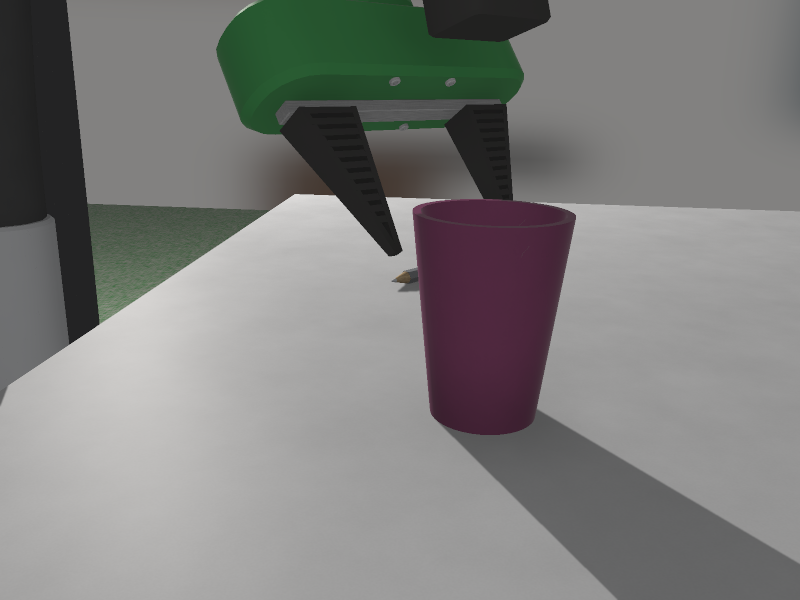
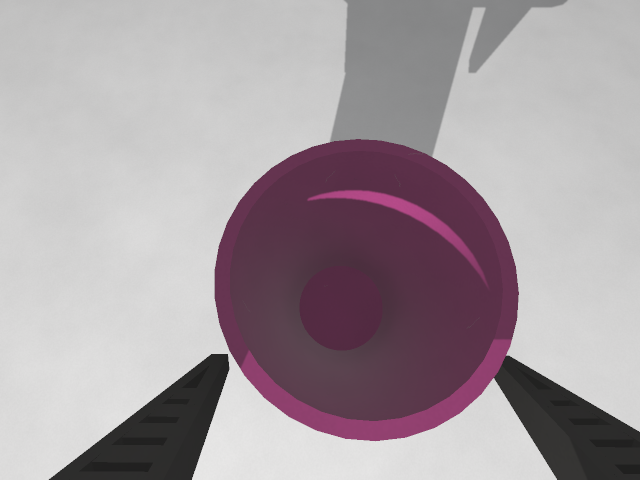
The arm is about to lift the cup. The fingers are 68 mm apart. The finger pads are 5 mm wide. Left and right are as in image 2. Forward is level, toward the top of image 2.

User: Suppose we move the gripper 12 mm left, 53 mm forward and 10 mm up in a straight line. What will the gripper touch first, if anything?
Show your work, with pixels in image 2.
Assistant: Path of the gripper's tip: (359, 362) to (314, 161)
Height above the table: 75 mm to 85 mm
After 12 mm, a finger hits the cup at (493, 320).
Answer: The cup
